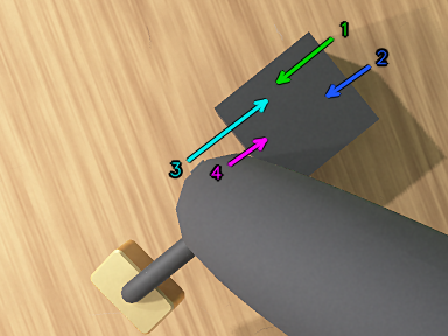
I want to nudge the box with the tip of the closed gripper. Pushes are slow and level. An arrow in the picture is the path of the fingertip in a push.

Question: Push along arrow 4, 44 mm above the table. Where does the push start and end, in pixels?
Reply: From [230, 164] to [265, 139]

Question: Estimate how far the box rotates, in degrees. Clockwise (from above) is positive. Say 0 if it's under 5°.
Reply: 0
